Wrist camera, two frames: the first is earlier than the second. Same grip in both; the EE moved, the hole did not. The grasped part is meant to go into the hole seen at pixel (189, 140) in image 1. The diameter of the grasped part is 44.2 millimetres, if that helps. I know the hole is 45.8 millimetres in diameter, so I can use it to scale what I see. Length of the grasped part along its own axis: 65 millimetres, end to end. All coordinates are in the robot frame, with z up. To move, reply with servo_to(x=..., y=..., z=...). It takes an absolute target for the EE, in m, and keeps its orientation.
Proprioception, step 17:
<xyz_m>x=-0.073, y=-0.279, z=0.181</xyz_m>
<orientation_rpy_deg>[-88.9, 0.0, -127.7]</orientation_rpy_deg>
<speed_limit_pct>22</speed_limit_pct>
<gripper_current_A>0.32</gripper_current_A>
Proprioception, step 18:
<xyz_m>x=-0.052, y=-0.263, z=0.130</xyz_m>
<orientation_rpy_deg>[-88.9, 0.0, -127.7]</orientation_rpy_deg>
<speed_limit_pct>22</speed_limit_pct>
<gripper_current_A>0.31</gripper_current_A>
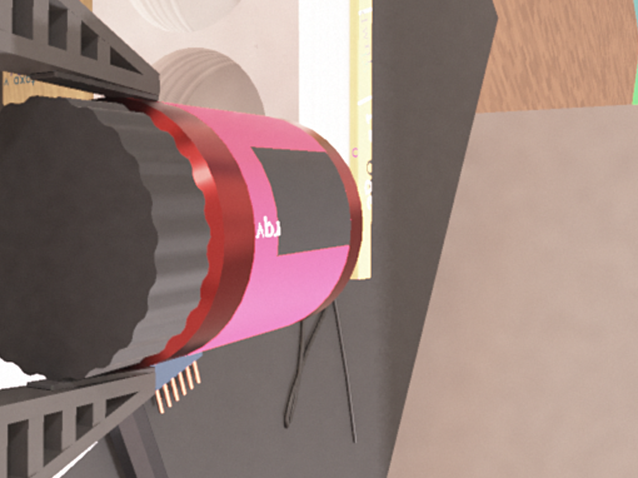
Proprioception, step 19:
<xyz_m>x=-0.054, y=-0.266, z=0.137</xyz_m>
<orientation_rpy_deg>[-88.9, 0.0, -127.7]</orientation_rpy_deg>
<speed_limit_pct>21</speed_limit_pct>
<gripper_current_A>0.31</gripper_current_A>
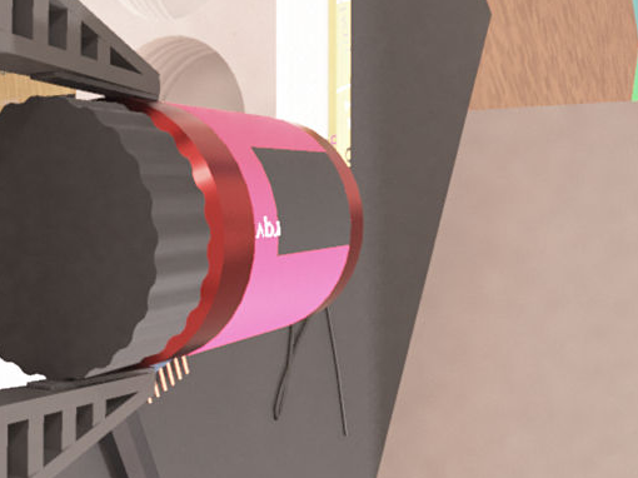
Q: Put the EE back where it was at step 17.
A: servo_to(x=-0.073, y=-0.279, z=0.181)
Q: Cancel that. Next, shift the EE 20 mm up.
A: servo_to(x=-0.054, y=-0.266, z=0.157)
